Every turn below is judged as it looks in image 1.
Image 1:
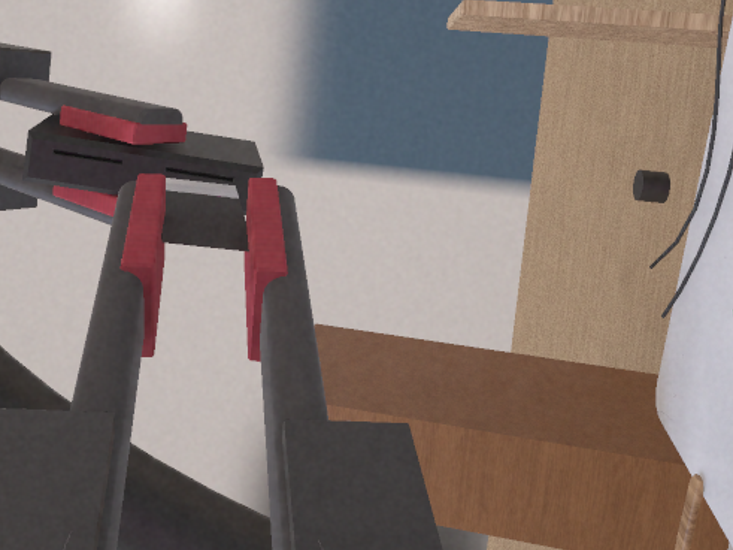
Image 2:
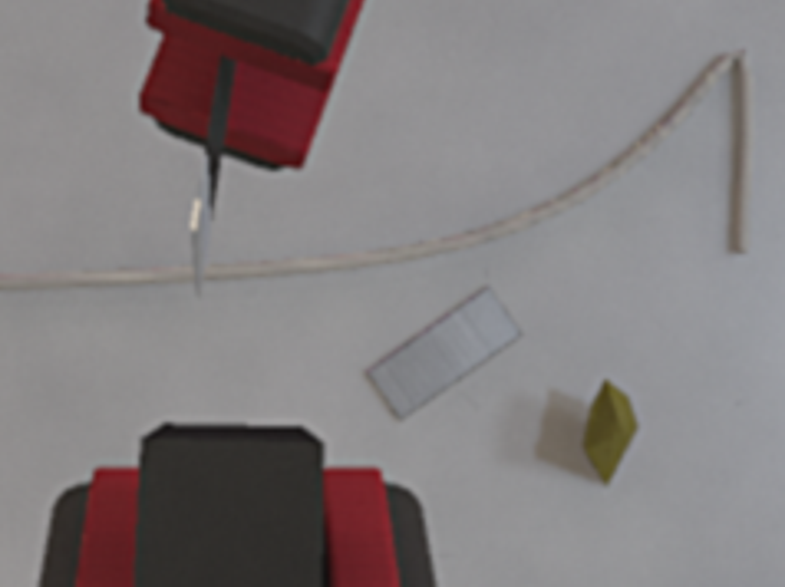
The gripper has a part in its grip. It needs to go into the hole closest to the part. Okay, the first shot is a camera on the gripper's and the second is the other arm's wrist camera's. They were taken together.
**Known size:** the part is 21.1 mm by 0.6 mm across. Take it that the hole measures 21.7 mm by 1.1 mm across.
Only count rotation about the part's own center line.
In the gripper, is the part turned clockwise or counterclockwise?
Clockwise
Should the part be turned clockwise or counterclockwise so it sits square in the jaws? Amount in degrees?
6° counterclockwise
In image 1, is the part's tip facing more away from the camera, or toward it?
Away
